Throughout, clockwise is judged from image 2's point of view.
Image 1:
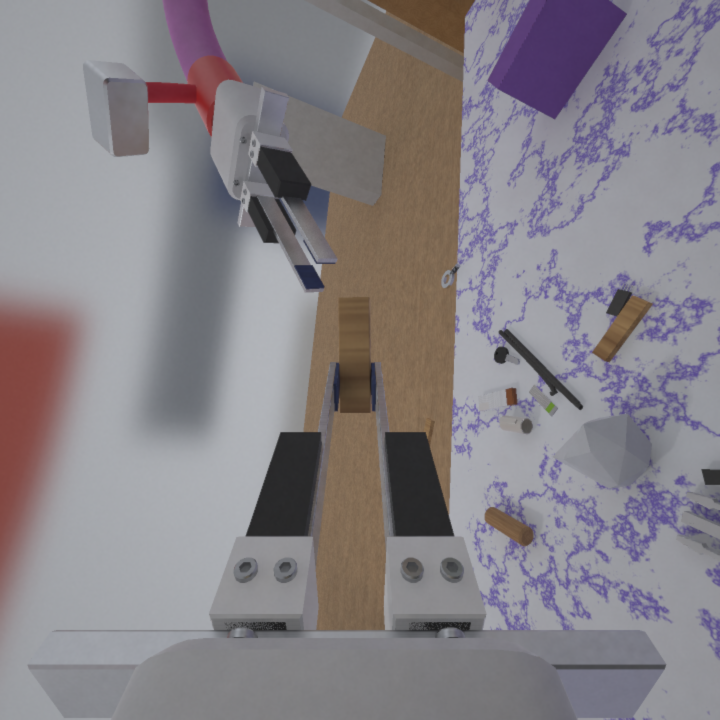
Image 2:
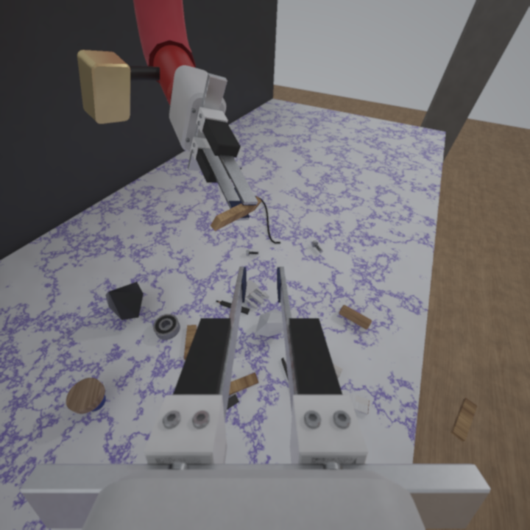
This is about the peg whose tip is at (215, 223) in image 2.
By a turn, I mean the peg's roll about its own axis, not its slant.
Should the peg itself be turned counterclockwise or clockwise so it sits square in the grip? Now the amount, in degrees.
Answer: counterclockwise, 7.6 degrees
